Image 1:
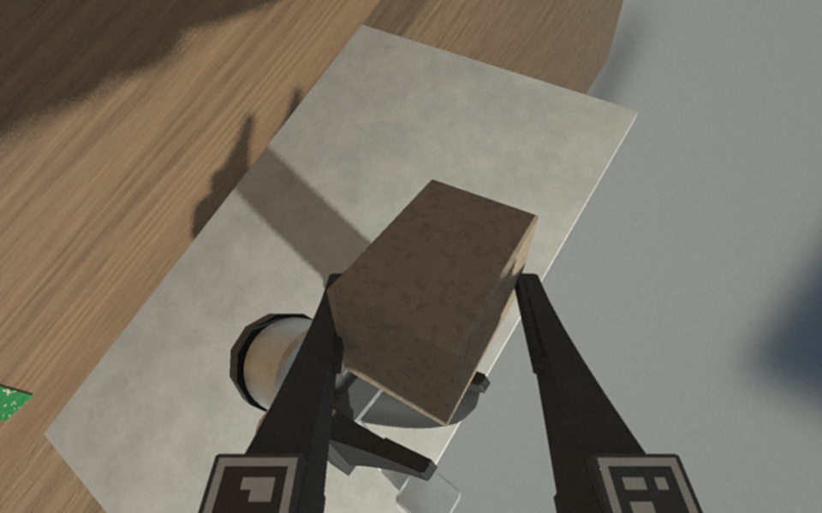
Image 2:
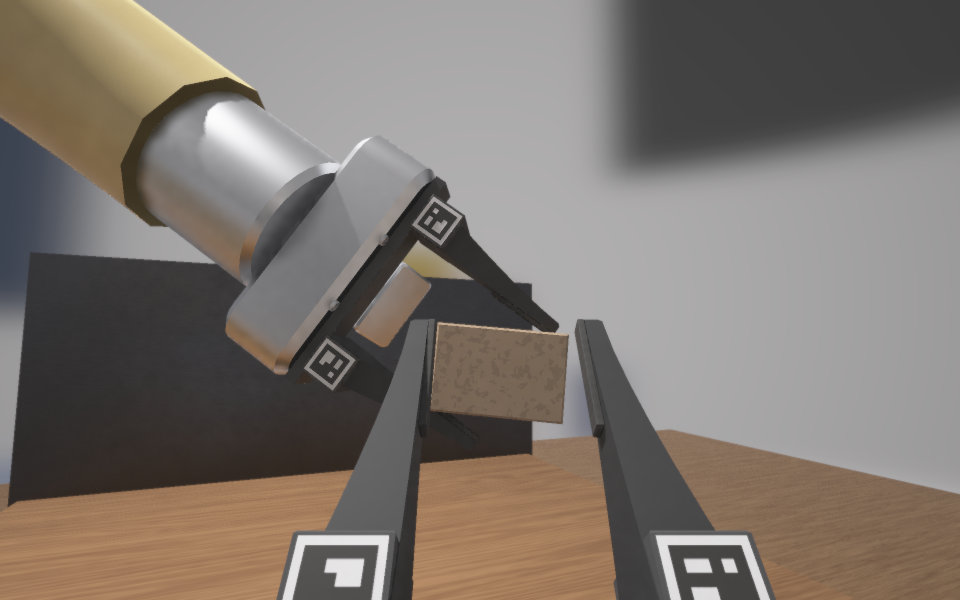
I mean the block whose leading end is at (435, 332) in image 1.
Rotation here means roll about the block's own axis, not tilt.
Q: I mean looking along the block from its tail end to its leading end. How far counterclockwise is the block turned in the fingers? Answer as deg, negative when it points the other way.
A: -30.7
